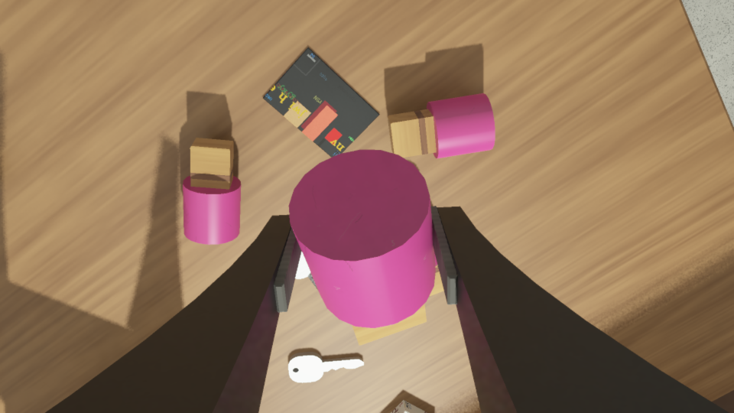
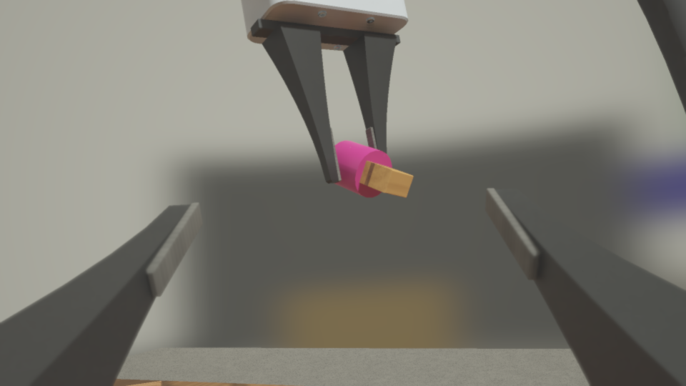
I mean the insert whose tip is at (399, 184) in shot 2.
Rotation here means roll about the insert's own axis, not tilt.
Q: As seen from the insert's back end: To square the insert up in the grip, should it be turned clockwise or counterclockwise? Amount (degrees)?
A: 16 deg clockwise
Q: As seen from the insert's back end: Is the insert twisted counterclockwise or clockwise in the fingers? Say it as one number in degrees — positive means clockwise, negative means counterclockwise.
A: -16
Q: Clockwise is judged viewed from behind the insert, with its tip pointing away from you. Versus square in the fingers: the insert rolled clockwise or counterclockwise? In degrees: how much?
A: 16 deg counterclockwise
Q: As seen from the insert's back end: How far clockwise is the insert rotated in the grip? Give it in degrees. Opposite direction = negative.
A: -16
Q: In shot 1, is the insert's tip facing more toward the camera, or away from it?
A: Away
